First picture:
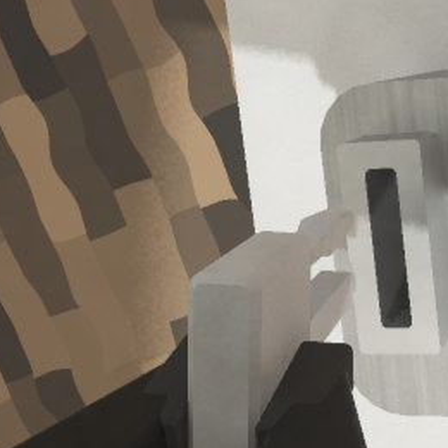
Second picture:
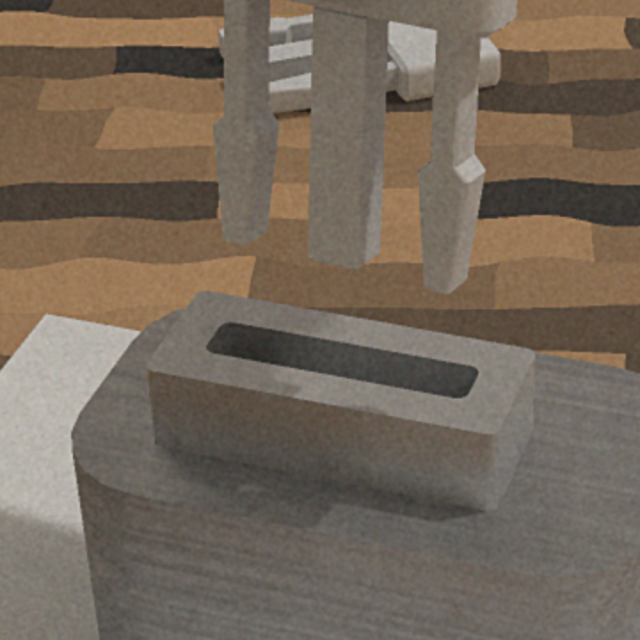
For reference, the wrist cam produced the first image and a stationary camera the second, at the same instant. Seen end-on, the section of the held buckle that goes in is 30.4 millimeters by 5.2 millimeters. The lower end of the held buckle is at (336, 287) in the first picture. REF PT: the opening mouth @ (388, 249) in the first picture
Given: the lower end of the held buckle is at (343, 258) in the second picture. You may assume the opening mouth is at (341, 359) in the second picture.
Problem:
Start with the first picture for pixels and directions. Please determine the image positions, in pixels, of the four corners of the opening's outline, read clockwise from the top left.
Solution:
(364, 169), (395, 167), (412, 328), (381, 328)
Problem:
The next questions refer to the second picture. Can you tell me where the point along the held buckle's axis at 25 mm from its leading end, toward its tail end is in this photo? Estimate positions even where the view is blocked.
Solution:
(350, 35)
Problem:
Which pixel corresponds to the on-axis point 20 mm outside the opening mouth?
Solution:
(335, 211)
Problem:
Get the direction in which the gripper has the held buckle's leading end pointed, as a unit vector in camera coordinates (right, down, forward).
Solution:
[-0.07, 0.88, 0.47]
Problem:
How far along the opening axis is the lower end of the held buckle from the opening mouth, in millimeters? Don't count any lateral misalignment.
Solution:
16.3 mm
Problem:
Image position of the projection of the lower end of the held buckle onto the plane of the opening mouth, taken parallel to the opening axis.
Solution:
(348, 379)
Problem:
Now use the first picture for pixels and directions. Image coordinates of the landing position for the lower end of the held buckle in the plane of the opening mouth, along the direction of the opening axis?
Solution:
(373, 260)
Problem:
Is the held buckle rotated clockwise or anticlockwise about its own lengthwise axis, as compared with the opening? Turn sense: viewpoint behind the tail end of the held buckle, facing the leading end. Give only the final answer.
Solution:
clockwise
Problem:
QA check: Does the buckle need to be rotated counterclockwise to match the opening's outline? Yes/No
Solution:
Yes
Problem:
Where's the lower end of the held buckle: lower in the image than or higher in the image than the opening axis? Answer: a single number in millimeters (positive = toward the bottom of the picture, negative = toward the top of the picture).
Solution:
2.3
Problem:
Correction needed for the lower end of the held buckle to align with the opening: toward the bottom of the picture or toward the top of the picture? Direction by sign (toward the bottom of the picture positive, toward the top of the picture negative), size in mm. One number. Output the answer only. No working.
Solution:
-2.3
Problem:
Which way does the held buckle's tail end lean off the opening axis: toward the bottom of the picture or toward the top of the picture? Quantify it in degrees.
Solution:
up, 0.8°
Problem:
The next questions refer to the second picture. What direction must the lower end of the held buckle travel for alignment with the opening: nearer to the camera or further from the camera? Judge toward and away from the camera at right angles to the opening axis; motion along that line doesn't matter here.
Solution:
further
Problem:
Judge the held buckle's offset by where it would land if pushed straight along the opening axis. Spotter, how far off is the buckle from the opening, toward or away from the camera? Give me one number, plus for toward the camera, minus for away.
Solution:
+3.8 mm
